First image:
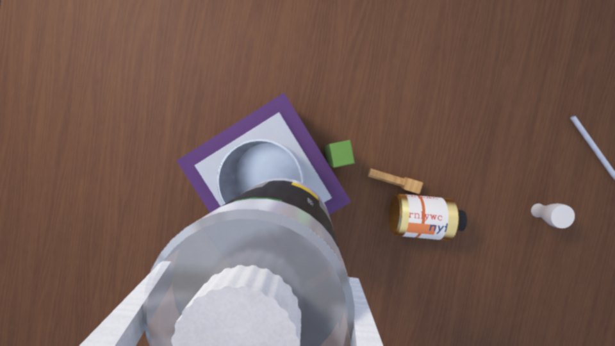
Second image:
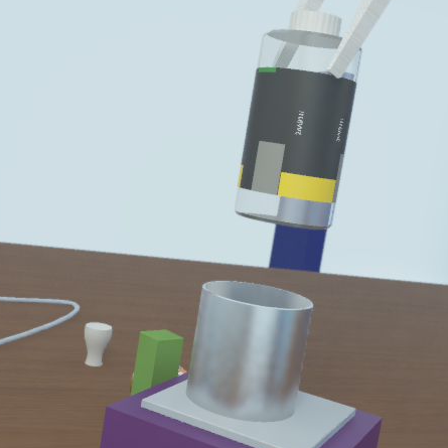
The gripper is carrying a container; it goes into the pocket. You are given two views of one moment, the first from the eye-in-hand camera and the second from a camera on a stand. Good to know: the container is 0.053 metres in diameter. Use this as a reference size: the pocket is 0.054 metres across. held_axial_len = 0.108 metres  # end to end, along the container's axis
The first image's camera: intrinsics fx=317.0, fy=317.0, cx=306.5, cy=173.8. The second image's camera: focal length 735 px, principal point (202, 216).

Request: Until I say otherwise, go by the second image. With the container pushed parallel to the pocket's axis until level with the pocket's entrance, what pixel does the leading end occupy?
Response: (270, 286)

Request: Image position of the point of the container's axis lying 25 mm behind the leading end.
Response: (289, 174)

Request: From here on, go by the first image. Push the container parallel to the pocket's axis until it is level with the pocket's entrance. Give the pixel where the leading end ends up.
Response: (286, 213)

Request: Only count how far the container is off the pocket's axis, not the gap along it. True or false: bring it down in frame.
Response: False

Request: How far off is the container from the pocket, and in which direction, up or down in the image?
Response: 20.7 mm down

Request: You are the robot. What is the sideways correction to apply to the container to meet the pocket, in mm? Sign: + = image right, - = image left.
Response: -17.6 mm

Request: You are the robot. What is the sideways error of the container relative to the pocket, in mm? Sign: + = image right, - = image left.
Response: +17.6 mm

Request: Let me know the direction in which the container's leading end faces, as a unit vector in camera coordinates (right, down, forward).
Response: [0.01, -0.07, 1.00]

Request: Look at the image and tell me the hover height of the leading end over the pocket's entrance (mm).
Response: 36.3

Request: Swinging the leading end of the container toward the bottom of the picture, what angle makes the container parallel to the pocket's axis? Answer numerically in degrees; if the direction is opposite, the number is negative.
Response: 0

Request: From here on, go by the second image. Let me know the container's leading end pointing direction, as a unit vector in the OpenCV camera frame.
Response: [-0.16, 0.98, 0.10]

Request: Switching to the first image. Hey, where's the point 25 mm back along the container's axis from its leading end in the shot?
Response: (277, 238)

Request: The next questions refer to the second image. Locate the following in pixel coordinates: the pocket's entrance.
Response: (257, 294)

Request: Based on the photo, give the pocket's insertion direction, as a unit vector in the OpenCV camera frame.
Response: [-0.16, 0.98, 0.10]

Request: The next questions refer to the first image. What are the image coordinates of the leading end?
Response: (281, 226)

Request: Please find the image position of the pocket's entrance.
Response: (259, 182)

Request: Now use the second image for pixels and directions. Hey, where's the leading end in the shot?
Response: (281, 220)

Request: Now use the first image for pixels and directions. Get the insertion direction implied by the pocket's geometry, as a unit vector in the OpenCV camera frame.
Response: [0.01, -0.07, 1.00]
